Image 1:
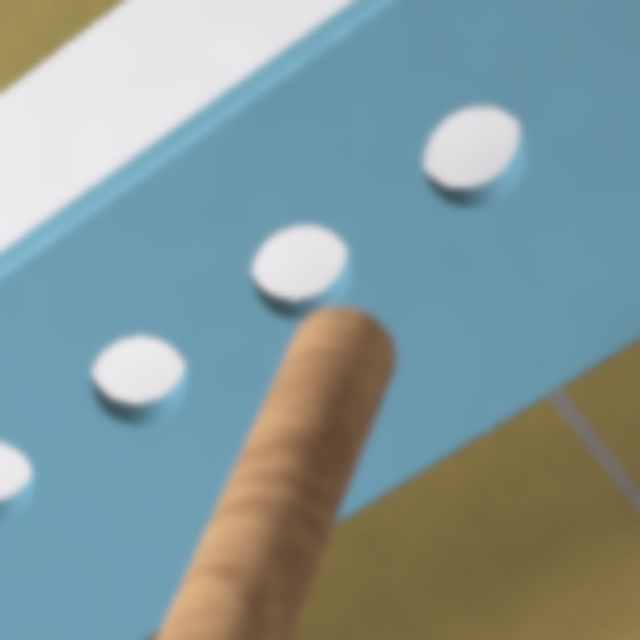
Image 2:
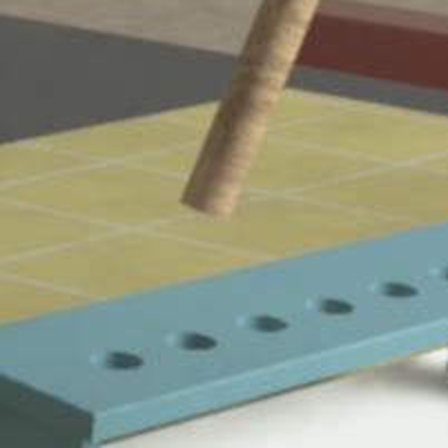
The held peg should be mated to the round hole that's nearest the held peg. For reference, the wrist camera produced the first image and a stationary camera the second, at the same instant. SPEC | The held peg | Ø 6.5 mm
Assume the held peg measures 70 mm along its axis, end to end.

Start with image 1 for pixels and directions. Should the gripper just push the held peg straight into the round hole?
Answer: Not yet. Tilt the held peg's rear end 19° right, pivoting on its leading end. Move the held peg 1.6 mm left and 2.9 mm away from the camera. Then slide it straight in.
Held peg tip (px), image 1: (344, 354)
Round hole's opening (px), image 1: (301, 274)
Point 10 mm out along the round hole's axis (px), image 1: (315, 339)
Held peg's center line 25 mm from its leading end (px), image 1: (240, 600)
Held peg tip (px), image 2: (203, 211)
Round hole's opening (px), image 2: (191, 341)
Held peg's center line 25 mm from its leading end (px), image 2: (279, 26)
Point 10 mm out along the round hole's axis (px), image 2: (199, 267)
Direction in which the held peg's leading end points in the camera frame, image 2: [-0.38, 0.92, 0.09]
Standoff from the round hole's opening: 18.5 mm
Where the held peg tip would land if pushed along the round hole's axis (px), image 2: (189, 349)
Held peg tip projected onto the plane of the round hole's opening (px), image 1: (317, 229)
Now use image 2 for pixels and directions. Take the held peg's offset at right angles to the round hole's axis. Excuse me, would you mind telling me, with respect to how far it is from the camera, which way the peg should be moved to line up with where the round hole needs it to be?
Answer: Farther from the camera
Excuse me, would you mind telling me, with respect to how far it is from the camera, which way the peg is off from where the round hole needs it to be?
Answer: Too near the camera
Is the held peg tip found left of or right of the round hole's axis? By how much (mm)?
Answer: Left, 0.1 mm
